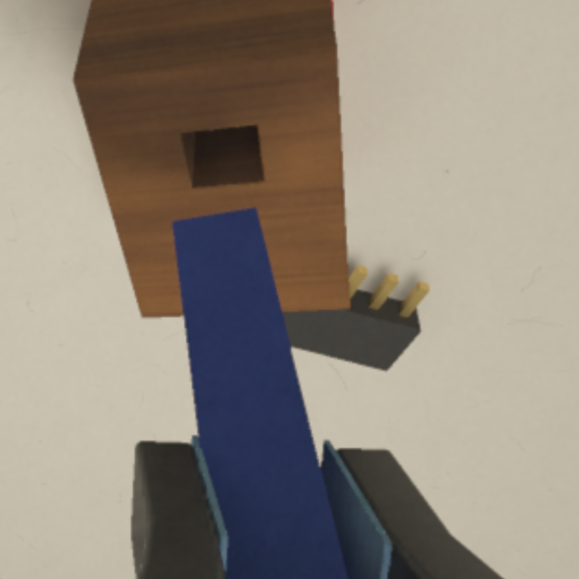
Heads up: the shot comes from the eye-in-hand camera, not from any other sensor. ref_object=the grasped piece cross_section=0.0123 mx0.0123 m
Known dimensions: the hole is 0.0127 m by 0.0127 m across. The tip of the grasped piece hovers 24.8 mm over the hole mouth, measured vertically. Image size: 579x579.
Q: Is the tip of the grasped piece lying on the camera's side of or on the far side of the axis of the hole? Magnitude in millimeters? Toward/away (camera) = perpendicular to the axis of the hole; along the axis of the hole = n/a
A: 3.8 mm to the camera's side
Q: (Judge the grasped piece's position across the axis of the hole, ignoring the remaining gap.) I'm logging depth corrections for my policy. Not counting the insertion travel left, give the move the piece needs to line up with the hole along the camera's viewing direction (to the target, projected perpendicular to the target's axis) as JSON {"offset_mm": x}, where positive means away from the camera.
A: {"offset_mm": 3.8}
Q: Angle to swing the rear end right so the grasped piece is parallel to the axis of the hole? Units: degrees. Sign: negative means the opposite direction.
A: -8
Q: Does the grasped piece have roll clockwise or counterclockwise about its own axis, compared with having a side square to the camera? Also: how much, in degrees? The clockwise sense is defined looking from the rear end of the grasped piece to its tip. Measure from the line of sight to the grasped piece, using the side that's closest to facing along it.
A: 1° clockwise
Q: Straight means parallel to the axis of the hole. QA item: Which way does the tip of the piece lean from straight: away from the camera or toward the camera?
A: The tip leans 5° away from the camera.
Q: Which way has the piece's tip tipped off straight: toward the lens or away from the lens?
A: Away from the lens, by 5°.
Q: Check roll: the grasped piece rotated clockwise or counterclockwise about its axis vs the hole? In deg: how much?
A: 1° clockwise
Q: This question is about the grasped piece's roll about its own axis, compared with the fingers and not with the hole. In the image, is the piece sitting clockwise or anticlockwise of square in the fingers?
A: anticlockwise
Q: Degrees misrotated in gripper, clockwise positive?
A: -15°
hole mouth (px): [223, 158]
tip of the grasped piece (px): [219, 245]
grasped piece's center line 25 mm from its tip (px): [242, 373]
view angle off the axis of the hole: 40°
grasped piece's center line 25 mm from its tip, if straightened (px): [215, 383]
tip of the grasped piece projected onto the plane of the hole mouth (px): [221, 141]
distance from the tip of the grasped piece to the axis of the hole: 3.8 mm
